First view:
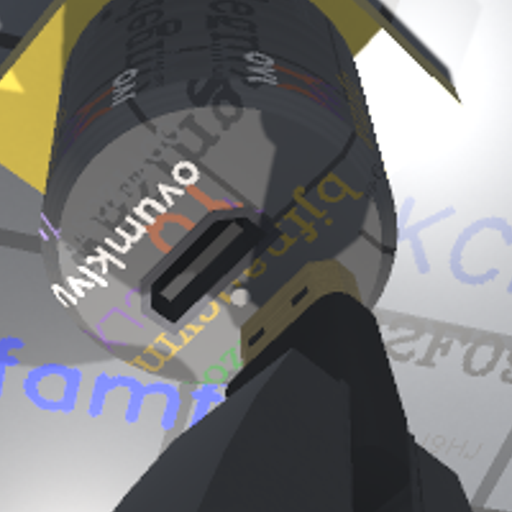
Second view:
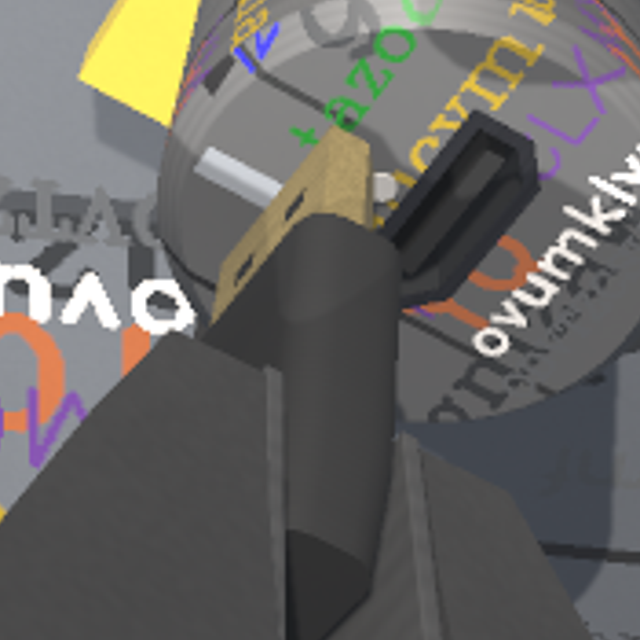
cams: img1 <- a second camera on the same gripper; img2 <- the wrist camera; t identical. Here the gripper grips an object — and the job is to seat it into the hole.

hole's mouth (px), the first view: (201, 266)
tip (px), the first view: (289, 306)
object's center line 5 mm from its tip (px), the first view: (295, 333)
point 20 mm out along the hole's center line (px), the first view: (206, 394)
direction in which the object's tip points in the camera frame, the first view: [-0.13, -0.64, 0.76]
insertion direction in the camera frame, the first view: [-0.09, -0.68, 0.73]
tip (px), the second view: (305, 209)
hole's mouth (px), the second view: (449, 221)
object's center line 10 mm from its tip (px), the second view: (291, 320)
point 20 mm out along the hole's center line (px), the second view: (454, 446)
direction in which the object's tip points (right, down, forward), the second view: [0.10, -0.50, 0.86]
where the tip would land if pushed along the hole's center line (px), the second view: (307, 192)
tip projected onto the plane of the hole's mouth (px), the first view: (288, 295)
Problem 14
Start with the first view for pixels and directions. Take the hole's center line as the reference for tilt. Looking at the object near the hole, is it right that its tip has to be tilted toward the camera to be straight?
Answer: Yes
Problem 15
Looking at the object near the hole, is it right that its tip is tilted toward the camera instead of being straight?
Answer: No
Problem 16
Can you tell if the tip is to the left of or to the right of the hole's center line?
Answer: right
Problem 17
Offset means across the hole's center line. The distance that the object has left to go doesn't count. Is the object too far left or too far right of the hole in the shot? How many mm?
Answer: Right, 8.5 mm
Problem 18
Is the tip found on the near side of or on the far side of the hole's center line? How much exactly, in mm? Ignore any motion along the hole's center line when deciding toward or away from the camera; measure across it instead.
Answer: 4.3 mm to the far side
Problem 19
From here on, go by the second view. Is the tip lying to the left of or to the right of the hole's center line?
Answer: left
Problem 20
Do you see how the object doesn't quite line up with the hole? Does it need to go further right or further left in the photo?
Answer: It needs to go further right.
